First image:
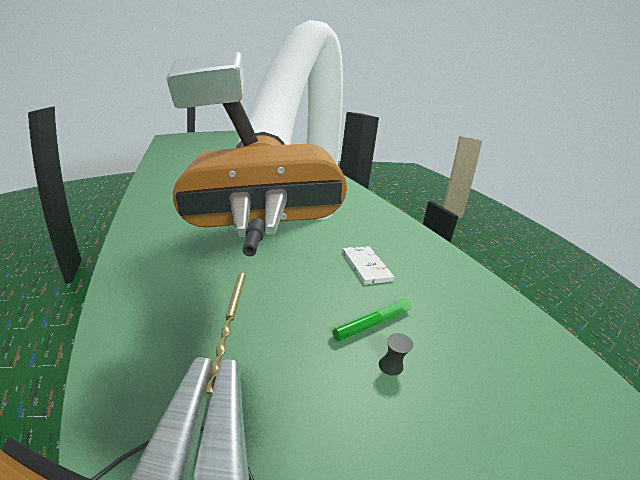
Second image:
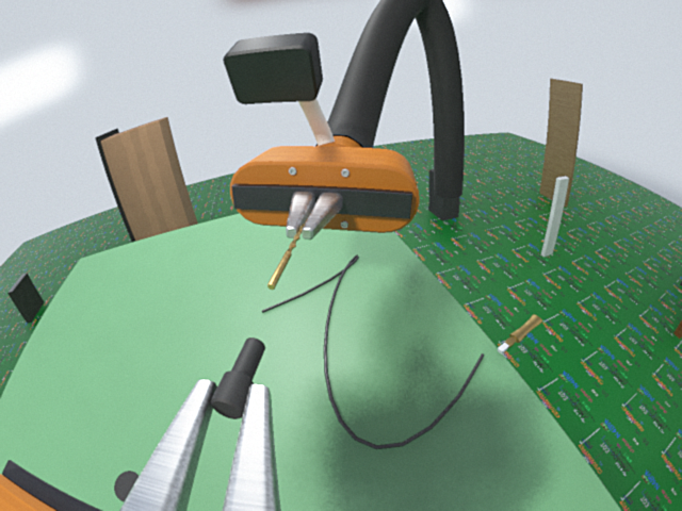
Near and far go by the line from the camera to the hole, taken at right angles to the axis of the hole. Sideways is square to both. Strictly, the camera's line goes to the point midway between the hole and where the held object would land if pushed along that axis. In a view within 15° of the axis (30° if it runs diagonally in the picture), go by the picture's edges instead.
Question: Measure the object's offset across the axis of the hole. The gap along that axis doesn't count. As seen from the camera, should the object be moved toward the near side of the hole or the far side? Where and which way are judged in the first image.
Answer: far
